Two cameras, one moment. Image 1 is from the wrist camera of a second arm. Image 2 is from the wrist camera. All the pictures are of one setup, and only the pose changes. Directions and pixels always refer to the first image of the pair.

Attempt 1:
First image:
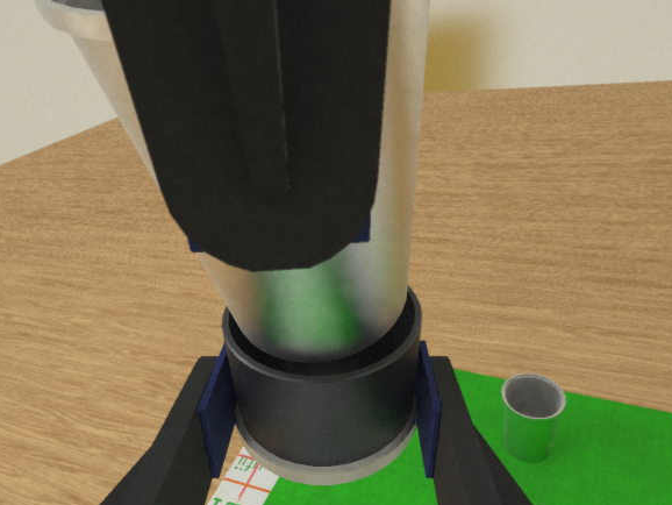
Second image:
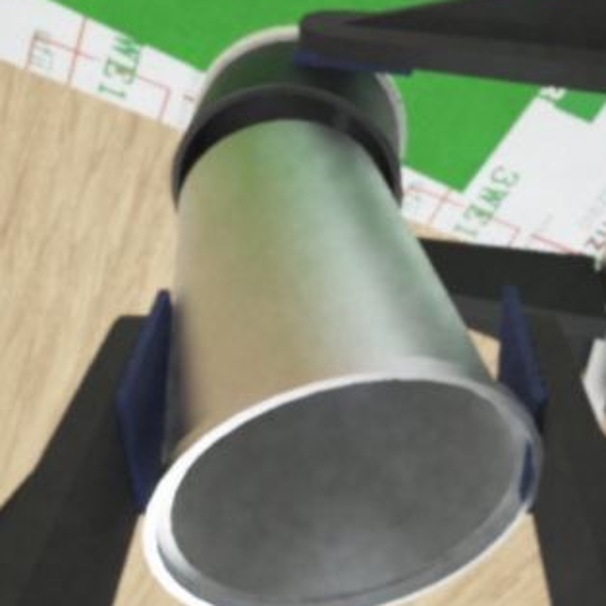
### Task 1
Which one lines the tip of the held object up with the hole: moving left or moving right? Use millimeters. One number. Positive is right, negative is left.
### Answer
0.3
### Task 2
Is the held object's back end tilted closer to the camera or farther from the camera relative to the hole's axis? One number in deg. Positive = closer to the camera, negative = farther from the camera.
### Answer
13
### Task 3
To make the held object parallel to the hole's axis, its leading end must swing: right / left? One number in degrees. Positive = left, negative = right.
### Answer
6
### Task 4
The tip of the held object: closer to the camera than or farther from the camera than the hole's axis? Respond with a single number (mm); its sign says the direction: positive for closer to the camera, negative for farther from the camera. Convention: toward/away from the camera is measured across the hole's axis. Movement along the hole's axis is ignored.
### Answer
-0.1
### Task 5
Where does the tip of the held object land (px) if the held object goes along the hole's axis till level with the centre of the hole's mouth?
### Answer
[321, 307]

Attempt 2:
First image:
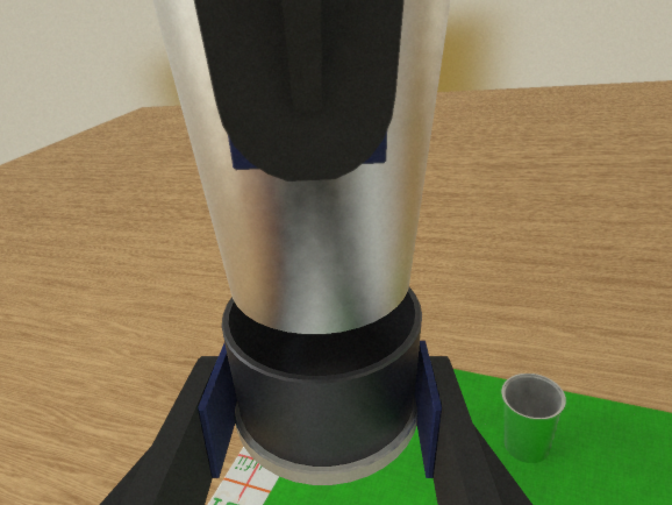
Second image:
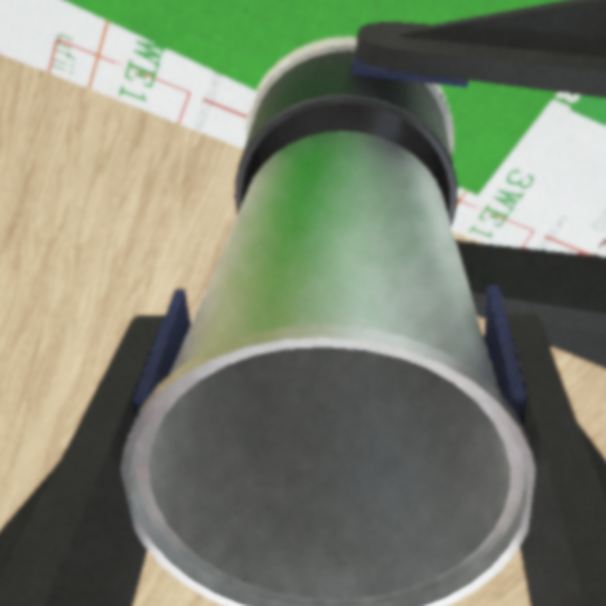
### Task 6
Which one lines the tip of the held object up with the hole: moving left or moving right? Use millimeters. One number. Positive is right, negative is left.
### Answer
0.0
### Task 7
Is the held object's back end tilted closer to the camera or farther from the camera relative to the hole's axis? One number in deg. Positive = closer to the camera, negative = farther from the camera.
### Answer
0
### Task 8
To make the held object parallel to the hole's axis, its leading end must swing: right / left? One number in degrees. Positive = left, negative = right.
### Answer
0
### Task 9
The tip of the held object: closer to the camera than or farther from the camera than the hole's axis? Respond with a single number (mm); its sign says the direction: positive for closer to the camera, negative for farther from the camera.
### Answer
0.0
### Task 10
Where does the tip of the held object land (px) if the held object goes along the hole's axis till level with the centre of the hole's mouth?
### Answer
[322, 308]

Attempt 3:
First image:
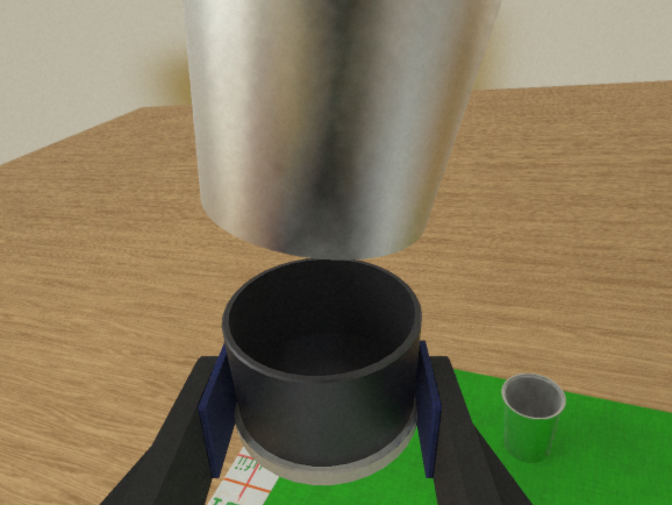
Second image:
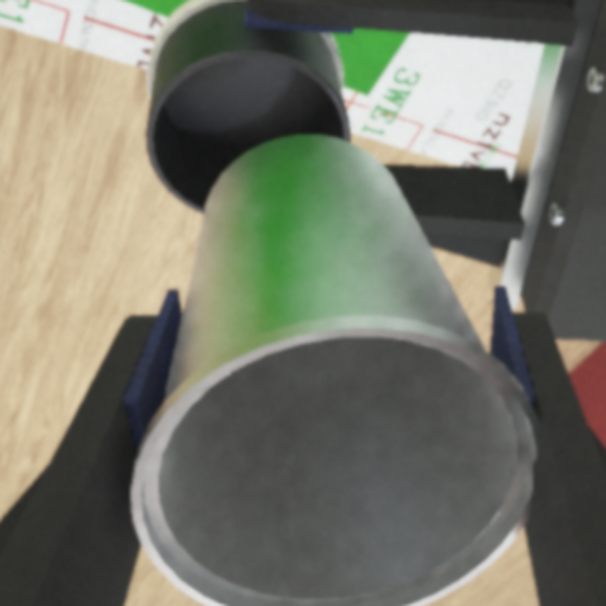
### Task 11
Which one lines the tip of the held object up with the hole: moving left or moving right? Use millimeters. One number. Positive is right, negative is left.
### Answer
-0.1
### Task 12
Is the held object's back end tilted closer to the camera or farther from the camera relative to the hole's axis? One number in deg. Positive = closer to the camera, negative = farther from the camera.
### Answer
0
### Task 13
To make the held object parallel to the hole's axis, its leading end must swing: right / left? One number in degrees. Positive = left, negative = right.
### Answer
-9
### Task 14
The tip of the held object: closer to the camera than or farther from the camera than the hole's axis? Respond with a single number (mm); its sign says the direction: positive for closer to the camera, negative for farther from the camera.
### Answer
8.8
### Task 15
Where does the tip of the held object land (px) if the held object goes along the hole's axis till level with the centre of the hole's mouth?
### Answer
[324, 335]

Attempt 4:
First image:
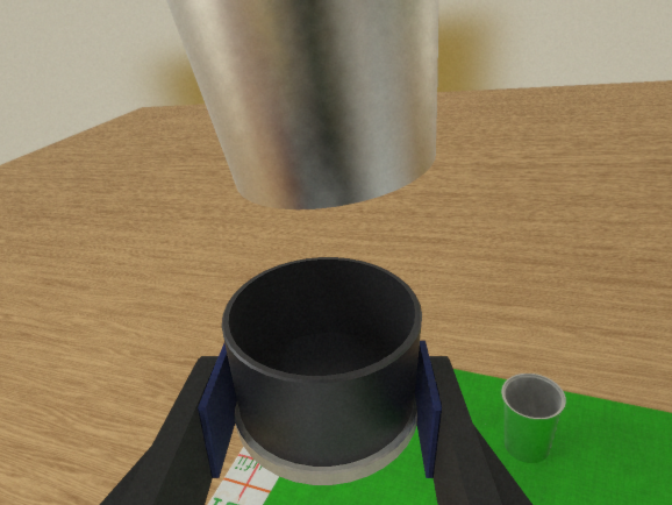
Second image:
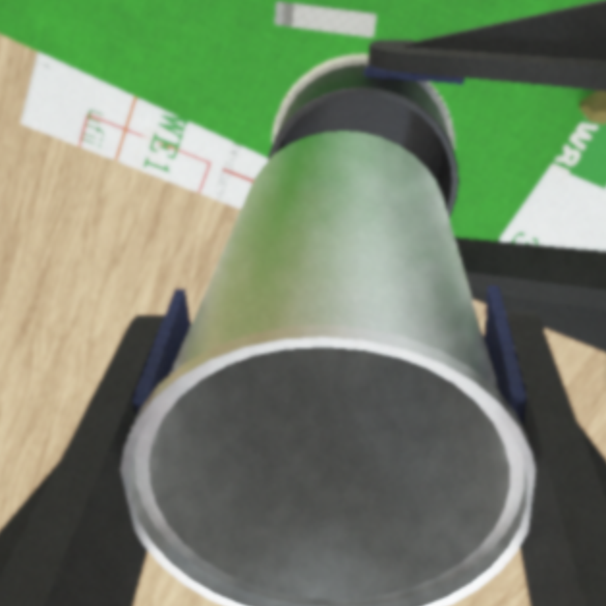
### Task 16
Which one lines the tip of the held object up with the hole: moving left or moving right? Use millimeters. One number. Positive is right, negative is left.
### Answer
-3.6
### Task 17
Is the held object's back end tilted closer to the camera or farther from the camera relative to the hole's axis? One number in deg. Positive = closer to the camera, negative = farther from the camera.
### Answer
0
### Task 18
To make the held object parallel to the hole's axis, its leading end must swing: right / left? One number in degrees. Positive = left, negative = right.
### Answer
8
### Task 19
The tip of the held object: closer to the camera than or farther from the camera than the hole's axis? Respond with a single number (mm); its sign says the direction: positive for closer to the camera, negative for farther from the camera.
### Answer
-2.5
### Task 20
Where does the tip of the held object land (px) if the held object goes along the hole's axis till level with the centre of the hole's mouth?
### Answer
[338, 300]

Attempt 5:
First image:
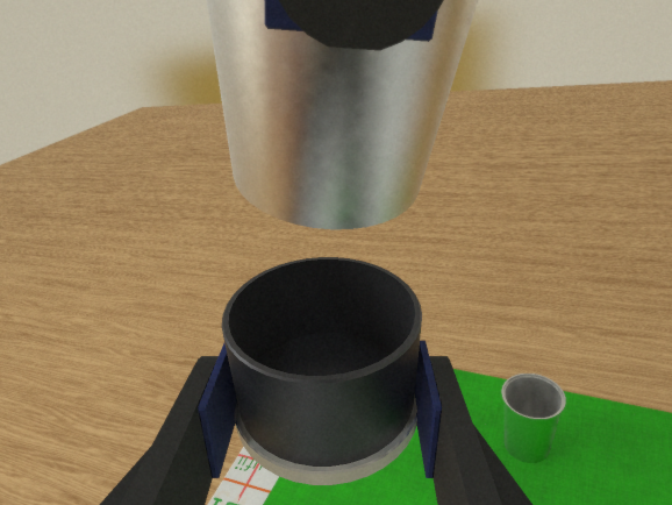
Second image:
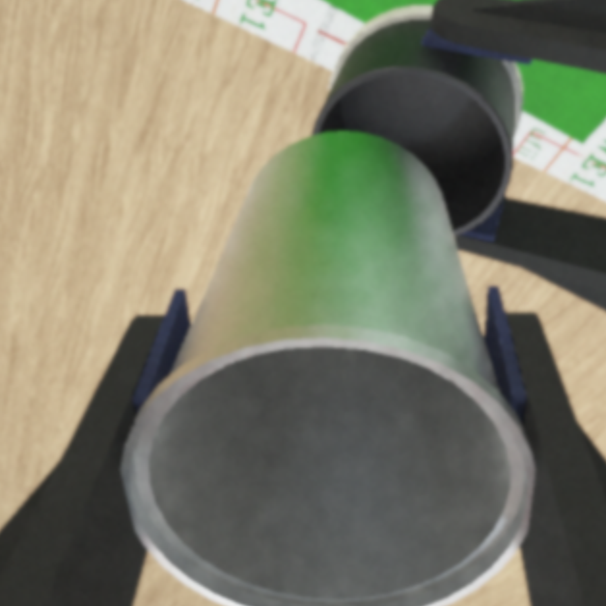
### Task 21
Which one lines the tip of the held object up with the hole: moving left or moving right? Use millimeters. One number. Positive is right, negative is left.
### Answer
-2.4
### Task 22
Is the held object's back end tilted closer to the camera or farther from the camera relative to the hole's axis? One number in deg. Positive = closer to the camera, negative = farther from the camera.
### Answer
10
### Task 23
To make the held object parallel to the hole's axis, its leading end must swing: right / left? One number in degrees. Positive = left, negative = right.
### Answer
-6
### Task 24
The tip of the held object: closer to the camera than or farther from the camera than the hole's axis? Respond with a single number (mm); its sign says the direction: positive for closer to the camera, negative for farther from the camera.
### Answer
-7.9
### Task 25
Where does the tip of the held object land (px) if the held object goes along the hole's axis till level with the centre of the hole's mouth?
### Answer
[332, 285]
